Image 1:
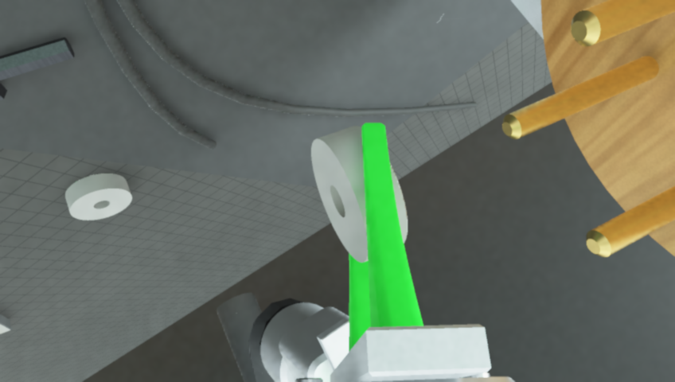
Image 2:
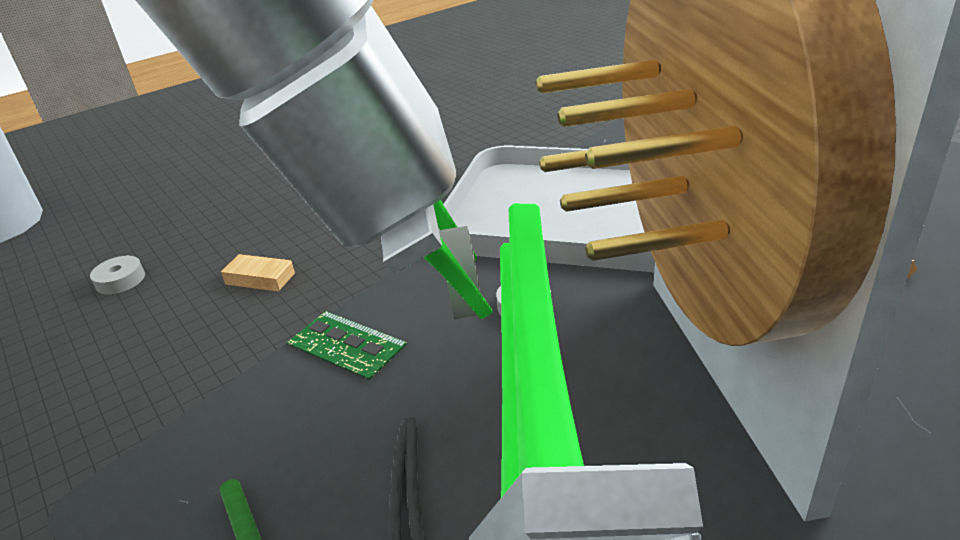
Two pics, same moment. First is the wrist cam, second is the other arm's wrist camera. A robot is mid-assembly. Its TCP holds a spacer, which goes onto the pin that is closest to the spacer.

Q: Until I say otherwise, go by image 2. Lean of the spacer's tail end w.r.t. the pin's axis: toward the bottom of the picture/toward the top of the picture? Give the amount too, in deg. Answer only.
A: 1 deg down

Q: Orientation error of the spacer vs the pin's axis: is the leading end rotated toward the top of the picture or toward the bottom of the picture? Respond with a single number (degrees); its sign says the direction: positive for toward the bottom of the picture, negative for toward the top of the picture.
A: -1

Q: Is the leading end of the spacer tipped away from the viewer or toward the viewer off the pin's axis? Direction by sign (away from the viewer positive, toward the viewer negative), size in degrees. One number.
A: -2

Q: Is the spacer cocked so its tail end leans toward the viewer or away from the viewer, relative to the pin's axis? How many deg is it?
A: 2 deg away
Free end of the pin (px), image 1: (507, 129)
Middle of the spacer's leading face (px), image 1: (374, 186)
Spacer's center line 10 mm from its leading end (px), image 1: (338, 200)
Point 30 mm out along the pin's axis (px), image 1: (412, 170)
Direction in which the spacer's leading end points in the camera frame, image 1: [0.90, -0.35, 0.25]
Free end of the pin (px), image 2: (586, 251)
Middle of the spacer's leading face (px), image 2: (474, 270)
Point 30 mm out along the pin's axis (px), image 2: (505, 265)
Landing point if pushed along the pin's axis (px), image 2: (586, 251)
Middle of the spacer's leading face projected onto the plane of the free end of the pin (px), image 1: (507, 129)
